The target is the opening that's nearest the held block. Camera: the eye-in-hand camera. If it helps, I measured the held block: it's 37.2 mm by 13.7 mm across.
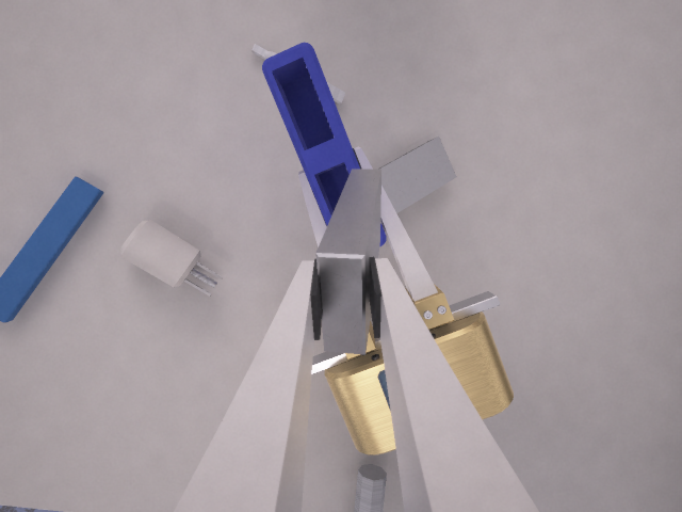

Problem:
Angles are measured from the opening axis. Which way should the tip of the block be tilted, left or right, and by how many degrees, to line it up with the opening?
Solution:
Left, 8 degrees

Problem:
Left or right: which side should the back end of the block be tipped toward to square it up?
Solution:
Right

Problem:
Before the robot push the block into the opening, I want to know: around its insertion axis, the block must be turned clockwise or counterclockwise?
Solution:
Counterclockwise

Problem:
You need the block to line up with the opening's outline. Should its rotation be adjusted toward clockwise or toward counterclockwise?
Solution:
It should be adjusted toward counterclockwise.

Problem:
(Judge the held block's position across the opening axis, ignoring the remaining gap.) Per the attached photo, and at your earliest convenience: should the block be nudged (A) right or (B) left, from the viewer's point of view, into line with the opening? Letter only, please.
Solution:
B

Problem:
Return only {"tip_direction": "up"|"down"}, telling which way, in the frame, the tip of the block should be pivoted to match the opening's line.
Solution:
{"tip_direction": "down"}

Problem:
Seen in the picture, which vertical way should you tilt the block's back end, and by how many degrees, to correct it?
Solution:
Up, 18°
